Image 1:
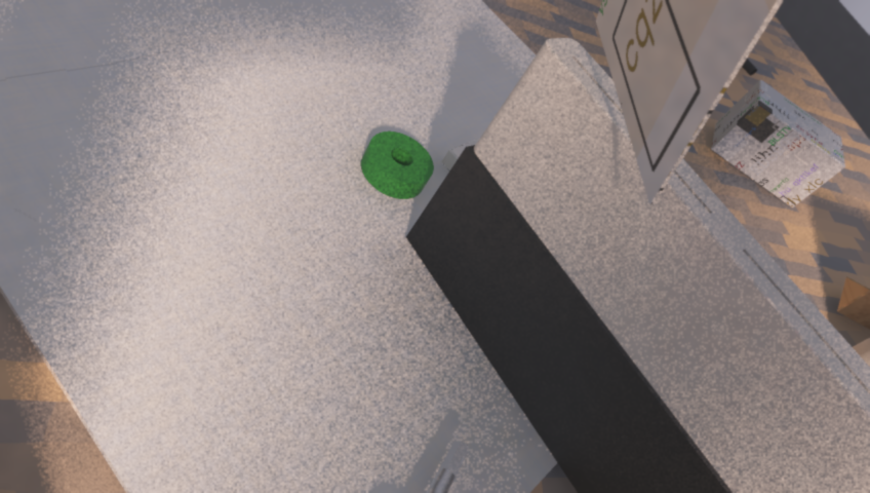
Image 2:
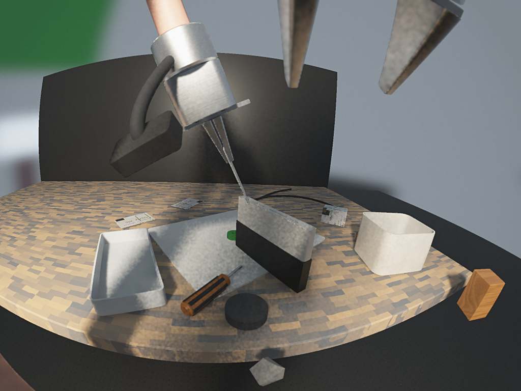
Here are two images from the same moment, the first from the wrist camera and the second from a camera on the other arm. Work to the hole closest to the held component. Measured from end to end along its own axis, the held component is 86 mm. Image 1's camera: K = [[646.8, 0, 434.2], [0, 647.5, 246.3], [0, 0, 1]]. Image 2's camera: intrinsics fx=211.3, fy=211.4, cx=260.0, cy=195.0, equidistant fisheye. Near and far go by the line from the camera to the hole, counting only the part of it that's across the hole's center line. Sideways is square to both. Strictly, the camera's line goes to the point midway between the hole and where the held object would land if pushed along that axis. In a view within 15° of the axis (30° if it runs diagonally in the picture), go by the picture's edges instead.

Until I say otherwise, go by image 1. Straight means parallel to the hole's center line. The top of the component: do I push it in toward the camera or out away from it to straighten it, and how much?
Out away from the camera, 26 degrees

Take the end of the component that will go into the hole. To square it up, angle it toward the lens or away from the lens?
Toward the lens

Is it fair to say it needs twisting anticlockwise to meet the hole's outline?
Yes

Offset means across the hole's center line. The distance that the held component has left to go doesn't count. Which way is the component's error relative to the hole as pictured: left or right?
Left

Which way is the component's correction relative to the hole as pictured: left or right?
Right

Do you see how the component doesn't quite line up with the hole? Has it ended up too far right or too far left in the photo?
It's ended up too far left.

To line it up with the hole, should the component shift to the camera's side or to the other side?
the other side

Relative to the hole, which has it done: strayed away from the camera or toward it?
toward

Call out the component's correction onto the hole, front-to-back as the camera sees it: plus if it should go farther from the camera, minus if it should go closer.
+8 mm

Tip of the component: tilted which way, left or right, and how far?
11° to the right
